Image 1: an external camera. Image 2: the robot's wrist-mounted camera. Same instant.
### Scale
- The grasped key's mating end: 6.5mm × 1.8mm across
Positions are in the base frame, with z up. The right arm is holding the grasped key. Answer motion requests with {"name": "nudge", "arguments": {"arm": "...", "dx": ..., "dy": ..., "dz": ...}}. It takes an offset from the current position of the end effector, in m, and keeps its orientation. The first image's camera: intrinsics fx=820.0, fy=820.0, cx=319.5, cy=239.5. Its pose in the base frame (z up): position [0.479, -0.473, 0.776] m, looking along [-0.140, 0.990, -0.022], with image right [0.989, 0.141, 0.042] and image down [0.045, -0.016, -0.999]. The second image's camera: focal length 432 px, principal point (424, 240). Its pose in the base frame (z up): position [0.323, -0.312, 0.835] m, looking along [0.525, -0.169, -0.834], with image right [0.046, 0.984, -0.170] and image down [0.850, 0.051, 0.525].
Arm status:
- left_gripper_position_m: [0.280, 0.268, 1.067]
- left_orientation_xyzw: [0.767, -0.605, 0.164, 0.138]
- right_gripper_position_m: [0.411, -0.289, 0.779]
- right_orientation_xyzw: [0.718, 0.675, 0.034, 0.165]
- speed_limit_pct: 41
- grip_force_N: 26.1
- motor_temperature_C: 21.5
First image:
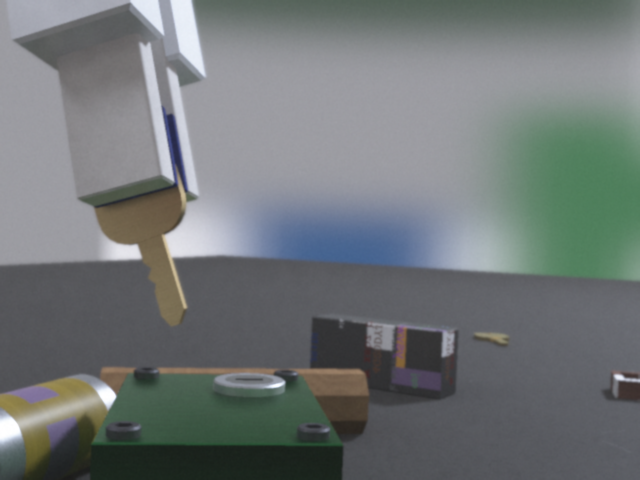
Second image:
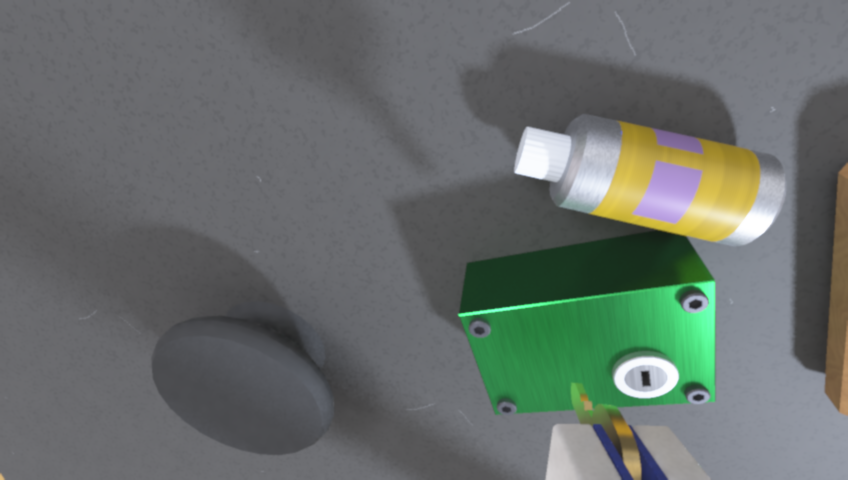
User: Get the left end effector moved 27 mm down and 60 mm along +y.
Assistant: {"name": "nudge", "arguments": {"arm": "left", "dx": 0.000, "dy": 0.060, "dz": -0.027}}
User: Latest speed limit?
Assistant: 41%
